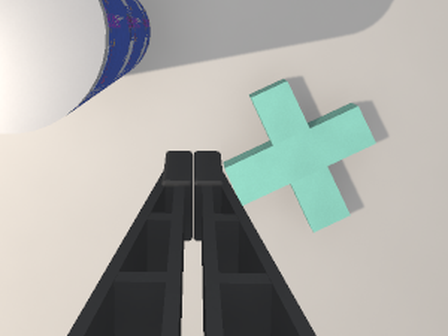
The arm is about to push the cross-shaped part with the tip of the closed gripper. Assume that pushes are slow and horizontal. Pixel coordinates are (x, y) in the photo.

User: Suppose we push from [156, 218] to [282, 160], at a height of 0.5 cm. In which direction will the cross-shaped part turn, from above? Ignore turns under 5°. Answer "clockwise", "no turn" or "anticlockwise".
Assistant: no turn
